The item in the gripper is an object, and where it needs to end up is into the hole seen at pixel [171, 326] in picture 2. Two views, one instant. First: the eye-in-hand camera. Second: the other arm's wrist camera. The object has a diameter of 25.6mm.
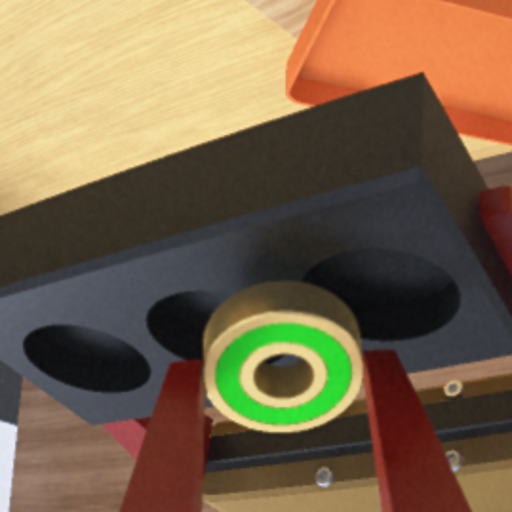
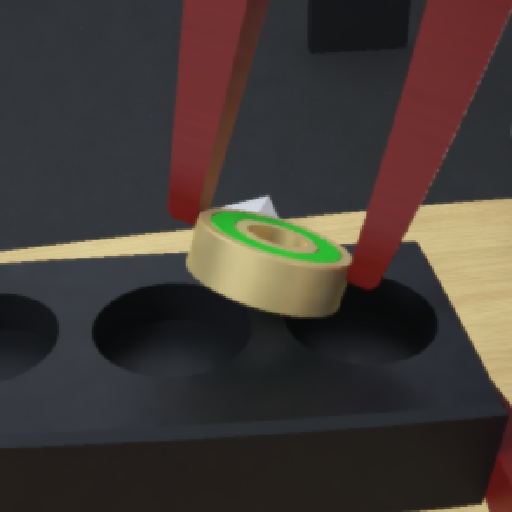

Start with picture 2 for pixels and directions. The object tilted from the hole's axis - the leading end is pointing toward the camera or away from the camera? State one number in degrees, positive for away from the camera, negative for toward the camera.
-14
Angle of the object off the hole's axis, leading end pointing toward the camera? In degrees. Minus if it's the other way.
14
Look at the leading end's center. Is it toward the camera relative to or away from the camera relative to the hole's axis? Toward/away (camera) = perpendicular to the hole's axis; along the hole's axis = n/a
Away
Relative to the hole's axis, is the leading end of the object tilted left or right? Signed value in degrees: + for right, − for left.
-16
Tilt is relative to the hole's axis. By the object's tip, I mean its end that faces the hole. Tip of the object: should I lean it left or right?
Right.
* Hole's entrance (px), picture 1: (218, 332)
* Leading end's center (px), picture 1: (281, 343)
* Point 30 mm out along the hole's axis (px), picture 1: (189, 489)
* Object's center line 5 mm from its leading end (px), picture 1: (283, 363)
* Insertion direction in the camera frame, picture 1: [0.13, -0.82, 0.55]
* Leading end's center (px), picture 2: (262, 282)
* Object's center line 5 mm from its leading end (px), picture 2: (271, 253)
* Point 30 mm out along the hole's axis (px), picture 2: (162, 157)
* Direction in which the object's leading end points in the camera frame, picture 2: [-0.23, 0.90, 0.38]
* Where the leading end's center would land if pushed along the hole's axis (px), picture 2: (262, 314)
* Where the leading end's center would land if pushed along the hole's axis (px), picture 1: (286, 311)
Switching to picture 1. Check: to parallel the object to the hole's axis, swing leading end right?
Yes
